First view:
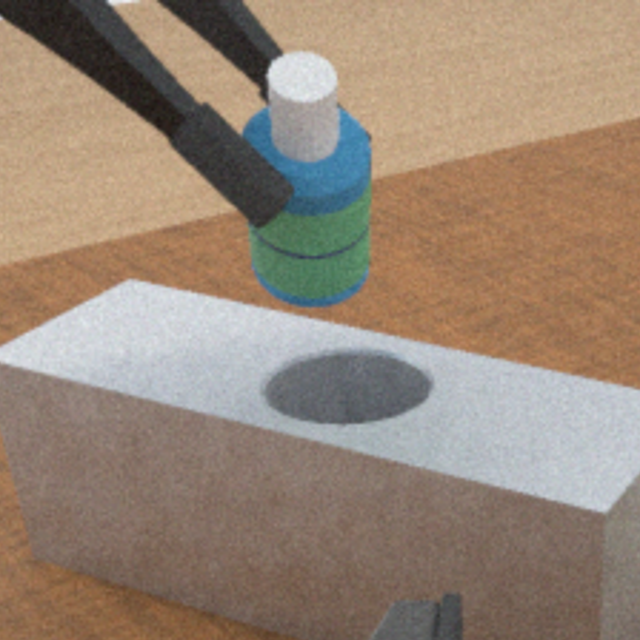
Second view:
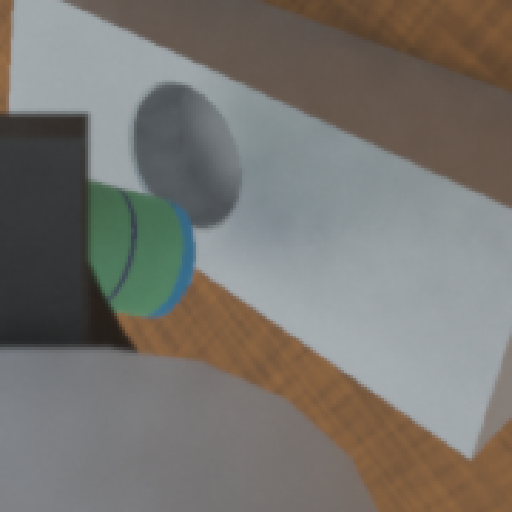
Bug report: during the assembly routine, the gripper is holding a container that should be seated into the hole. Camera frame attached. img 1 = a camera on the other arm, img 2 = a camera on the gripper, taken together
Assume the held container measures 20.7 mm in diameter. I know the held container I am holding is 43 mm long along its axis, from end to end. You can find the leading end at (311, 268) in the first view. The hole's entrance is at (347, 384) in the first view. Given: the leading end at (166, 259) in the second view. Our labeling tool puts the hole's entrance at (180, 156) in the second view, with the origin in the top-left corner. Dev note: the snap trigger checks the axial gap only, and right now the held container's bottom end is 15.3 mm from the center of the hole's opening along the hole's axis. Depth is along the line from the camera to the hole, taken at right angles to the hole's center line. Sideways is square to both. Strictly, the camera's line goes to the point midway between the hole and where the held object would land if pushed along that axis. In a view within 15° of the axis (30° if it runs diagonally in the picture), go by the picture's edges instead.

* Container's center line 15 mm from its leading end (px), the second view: (98, 244)
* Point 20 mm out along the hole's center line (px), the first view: (338, 275)
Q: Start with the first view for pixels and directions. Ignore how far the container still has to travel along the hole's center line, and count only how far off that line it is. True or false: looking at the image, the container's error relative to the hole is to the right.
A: False
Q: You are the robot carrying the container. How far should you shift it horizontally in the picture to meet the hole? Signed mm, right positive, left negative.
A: +4.6 mm
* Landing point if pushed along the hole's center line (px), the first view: (319, 348)
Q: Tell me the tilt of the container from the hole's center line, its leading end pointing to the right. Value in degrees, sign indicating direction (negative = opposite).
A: -2
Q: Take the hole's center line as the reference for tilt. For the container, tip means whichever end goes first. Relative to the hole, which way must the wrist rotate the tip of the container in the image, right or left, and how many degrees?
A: Right, 2 degrees
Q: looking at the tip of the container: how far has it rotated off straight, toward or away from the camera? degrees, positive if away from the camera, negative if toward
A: +29°
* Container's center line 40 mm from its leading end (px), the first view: (303, 92)
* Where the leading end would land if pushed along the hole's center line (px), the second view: (221, 232)
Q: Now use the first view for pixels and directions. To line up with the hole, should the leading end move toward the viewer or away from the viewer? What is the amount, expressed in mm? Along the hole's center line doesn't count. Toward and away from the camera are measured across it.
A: Toward, 15.9 mm
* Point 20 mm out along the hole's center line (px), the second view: (106, 185)
